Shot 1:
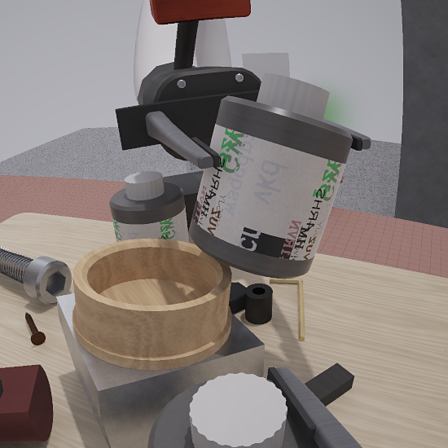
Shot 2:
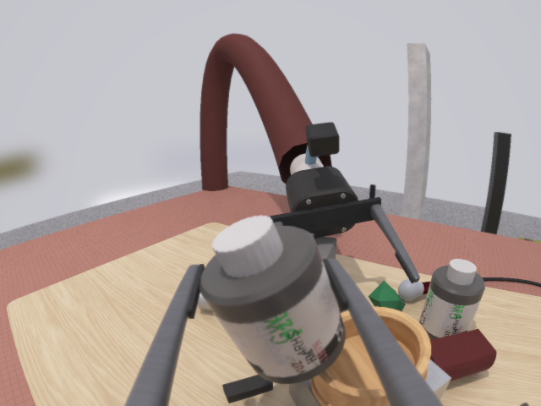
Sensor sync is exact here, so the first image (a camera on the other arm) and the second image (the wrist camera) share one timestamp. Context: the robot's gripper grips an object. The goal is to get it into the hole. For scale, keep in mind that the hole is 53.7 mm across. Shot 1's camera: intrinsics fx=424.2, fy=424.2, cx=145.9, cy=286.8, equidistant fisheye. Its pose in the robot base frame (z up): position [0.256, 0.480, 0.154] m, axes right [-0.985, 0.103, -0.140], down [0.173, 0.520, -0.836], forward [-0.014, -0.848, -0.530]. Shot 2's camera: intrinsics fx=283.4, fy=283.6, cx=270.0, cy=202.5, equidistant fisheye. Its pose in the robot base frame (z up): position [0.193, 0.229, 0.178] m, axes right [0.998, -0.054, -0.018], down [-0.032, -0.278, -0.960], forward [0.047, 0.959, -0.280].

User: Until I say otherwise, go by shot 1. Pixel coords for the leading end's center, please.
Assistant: [248, 251]

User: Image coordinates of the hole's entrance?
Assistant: [152, 268]

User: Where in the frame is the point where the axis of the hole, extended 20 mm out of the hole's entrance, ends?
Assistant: [152, 222]

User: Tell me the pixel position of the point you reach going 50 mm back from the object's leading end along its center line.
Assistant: [284, 131]

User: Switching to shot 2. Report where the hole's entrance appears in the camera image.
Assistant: [371, 345]

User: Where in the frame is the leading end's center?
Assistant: [297, 343]

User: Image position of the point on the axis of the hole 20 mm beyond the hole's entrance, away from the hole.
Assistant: [373, 319]

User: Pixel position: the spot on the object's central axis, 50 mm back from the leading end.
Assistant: [260, 270]

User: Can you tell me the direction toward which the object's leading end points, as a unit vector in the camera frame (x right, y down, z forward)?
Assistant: [0.36, 0.87, 0.34]

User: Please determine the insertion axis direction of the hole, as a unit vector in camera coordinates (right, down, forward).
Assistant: [0.16, 0.93, 0.32]

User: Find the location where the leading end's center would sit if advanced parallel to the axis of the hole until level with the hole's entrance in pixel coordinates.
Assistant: [298, 354]

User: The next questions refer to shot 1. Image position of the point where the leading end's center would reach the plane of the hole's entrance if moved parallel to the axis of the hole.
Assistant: [246, 270]

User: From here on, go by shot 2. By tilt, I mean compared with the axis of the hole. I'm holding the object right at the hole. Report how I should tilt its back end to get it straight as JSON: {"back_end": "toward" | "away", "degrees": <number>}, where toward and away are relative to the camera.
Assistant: {"back_end": "away", "degrees": 4}

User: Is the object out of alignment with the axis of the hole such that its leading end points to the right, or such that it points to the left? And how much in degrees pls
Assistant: Right, 11 degrees

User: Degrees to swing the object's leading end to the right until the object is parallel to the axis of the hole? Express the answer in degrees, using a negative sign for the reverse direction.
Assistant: -11

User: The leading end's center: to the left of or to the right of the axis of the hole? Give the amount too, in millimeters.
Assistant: Left, 38.8 mm

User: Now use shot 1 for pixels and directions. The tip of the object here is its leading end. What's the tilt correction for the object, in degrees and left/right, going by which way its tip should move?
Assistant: 11° right
